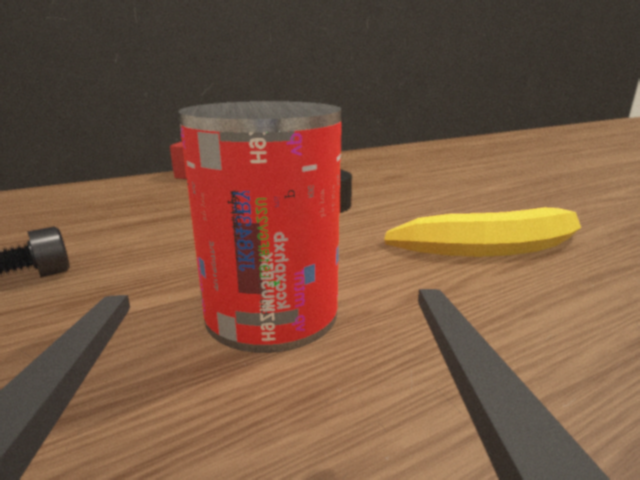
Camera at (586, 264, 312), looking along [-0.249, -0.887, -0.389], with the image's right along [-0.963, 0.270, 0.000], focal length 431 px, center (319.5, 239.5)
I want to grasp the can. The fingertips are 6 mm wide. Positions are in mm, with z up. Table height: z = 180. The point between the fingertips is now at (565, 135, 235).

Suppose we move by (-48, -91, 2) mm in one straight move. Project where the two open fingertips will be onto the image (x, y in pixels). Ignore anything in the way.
(241, 203) and (419, 201)

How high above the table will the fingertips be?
57 mm

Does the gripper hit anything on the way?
Yes
